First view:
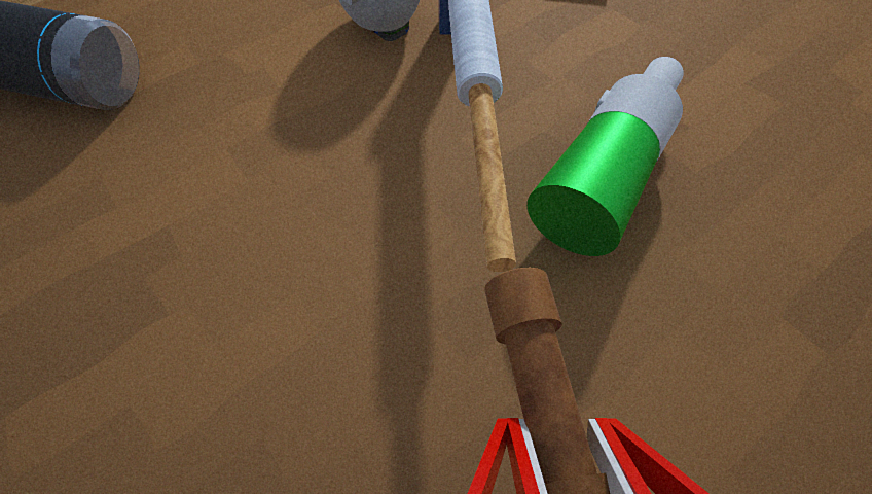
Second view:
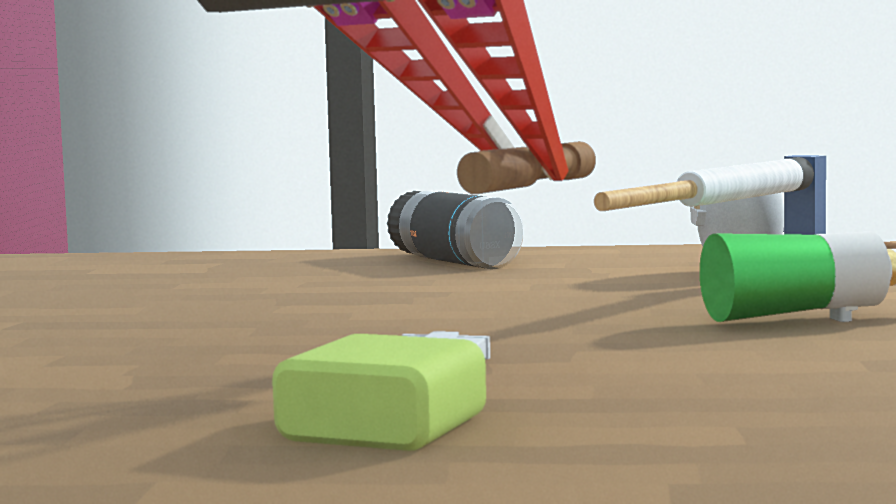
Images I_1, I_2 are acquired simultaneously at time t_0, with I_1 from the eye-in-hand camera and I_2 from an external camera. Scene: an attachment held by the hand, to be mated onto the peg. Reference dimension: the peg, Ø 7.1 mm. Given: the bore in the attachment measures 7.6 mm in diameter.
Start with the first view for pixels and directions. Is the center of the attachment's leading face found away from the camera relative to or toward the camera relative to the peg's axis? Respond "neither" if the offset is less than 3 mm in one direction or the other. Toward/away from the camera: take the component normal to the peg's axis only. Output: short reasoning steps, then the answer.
The first view: leading end at (515, 282), peg at (501, 265)
The second view: leading end at (580, 159), peg at (601, 201)
Let g be the gap along the axis, d the offset away from the first view's camera, and s the offset to the right in the first view
s ≈ 2.5 mm
In the first view it looks 3.7 mm out along the axis: 0.89 g + 0.46 d - 0.01 s = 3.7
In the second view it looks -15.5 mm across the axis (down is positive): 1.0 d - 0.03 s = -15.5
Solving: g = 12.2 mm, d = -15.4 mm
Answer: Toward
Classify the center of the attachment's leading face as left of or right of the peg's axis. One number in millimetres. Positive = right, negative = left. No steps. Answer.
2.5
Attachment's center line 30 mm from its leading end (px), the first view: (556, 434)
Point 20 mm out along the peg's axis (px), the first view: (511, 344)
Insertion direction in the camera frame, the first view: [-0.05, -0.87, 0.50]
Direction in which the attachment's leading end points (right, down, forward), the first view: [-0.16, -0.86, 0.49]
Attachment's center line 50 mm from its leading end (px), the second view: (503, 169)
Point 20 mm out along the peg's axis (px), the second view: (568, 206)
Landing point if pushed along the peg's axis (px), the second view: (600, 157)
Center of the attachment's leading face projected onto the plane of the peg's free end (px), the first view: (508, 231)
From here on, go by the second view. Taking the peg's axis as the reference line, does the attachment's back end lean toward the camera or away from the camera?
Toward
